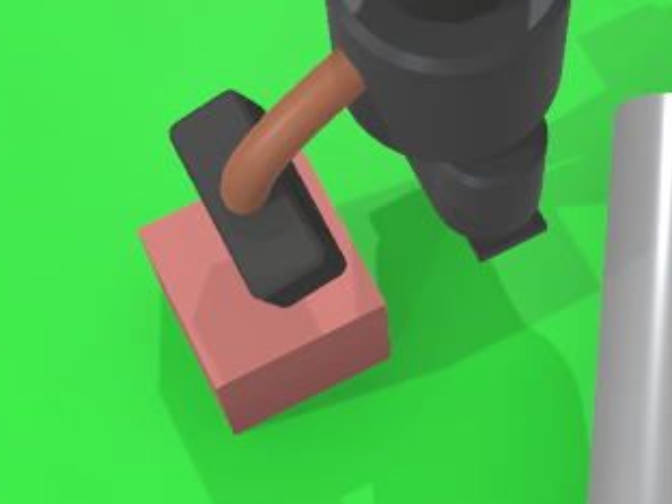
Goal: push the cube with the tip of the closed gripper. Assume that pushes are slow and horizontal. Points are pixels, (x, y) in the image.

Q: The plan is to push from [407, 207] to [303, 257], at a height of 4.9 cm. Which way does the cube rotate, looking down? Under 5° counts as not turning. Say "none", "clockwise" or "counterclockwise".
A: none
